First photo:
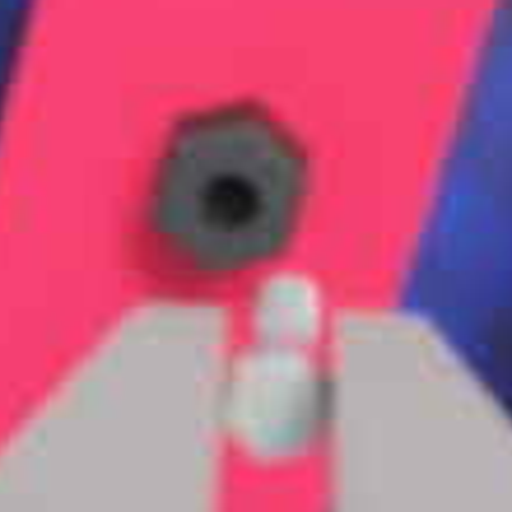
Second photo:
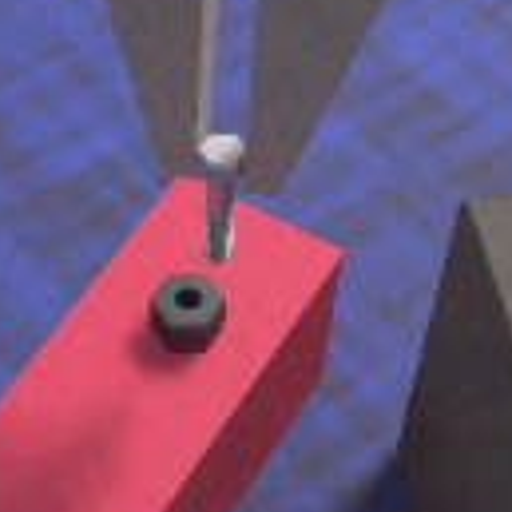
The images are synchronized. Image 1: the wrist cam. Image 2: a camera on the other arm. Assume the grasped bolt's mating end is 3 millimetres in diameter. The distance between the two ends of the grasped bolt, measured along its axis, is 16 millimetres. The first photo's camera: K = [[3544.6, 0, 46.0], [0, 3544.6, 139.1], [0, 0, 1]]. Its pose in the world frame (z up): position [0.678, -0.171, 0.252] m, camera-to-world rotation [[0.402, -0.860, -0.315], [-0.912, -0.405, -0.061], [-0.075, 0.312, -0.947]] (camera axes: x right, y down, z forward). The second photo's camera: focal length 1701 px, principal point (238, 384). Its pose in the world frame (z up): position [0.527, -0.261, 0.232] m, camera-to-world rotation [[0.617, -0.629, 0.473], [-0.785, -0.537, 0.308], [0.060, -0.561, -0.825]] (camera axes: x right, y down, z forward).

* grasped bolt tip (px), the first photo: (287, 303)
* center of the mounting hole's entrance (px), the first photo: (230, 202)
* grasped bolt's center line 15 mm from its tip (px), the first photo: (277, 404)
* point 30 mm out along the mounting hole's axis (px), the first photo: (212, 426)
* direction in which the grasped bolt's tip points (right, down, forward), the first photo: [0.10, -0.26, 0.96]
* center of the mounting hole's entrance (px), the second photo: (188, 298)
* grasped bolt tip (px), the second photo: (216, 256)
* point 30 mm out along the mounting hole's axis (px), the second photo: (199, 116)
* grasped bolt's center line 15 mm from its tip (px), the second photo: (222, 156)
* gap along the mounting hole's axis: 10.7 mm
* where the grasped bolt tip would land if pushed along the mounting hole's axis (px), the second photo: (211, 315)
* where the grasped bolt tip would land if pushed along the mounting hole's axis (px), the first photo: (289, 230)

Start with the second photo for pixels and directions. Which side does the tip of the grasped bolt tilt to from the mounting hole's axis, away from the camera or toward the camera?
toward

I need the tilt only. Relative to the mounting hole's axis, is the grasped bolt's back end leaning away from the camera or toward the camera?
away

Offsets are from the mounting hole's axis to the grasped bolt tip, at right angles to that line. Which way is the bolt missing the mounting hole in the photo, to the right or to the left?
It's missing it to the right.

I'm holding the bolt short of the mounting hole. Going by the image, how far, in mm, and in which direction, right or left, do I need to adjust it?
2.8 mm, left

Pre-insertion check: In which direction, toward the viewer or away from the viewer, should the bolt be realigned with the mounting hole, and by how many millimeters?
Away from the viewer, 2.1 mm

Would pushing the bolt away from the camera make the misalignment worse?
No

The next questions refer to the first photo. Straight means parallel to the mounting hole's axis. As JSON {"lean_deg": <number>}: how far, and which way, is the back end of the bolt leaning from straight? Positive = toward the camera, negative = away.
{"lean_deg": 3}

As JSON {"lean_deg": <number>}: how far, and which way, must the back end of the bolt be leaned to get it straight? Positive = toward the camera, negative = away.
{"lean_deg": -3}
